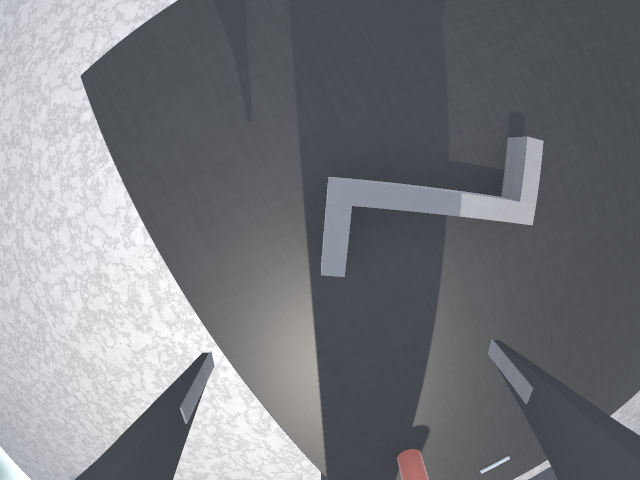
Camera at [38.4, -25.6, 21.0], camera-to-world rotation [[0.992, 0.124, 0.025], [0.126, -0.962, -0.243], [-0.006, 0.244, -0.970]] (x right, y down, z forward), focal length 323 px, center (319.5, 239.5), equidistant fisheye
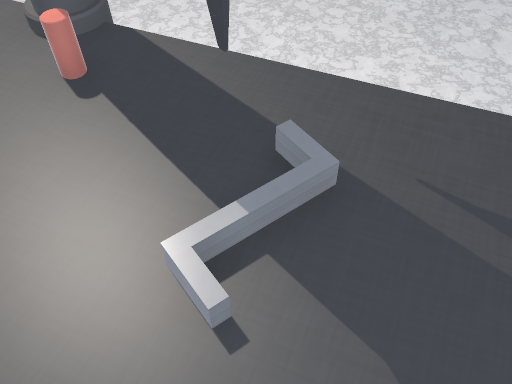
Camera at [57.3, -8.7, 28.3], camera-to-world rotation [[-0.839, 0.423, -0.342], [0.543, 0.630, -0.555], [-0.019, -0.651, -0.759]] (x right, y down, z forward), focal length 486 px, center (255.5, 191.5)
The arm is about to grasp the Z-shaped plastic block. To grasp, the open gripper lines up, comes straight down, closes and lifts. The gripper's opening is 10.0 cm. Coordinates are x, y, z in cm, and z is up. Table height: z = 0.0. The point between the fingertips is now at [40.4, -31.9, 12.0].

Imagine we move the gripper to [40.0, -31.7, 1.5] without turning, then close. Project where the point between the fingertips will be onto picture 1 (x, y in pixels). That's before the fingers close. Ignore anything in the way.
[333, 261]

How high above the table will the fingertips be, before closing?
1.5 cm

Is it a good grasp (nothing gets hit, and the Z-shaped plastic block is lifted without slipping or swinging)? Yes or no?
Yes
